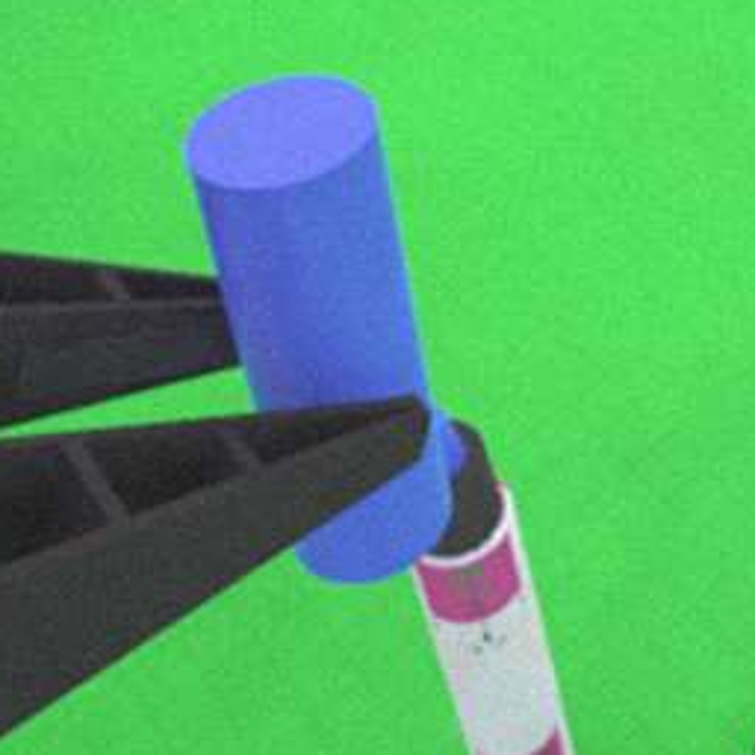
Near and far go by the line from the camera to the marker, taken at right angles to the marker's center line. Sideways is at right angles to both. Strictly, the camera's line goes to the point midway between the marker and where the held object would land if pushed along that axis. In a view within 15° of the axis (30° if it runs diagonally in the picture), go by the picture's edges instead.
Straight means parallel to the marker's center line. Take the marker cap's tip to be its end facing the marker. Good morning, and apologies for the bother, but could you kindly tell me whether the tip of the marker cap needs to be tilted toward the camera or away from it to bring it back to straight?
Away
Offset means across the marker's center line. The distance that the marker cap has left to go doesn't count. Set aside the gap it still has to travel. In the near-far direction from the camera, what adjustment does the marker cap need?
Move it farther from the camera.
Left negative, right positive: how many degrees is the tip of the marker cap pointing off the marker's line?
-4°
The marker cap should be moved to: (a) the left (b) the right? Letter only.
b
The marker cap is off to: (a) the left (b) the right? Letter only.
a
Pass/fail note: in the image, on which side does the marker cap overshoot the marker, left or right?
Left
